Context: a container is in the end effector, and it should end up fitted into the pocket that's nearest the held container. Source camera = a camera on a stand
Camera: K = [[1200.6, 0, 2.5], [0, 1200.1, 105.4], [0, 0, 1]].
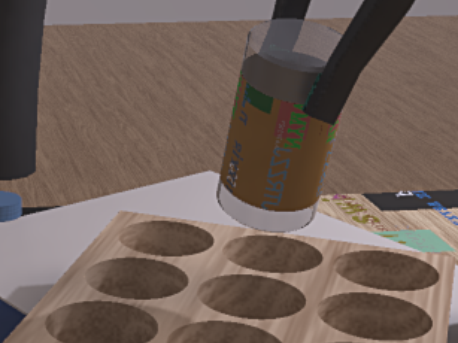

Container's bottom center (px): (265, 204)
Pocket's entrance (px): (251, 295)
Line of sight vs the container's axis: 55 degrees
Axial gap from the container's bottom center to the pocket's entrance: 51 mm
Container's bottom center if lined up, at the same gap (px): (256, 206)
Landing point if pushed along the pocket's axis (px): (259, 293)

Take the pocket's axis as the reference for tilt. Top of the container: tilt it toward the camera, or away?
Away

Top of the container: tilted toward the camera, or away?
Toward

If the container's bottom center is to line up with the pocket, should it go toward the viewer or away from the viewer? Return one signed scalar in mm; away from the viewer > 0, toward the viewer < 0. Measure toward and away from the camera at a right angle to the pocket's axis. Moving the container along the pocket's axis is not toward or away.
-5

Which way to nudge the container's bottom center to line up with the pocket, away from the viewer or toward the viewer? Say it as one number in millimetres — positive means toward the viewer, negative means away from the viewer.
5

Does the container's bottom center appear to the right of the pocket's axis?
Yes

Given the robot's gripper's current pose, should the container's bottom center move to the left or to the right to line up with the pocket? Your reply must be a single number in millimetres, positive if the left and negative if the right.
5

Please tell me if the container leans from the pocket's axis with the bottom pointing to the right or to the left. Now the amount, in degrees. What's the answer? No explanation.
Left, 7 degrees

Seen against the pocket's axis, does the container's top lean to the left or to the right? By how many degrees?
Right, 7 degrees
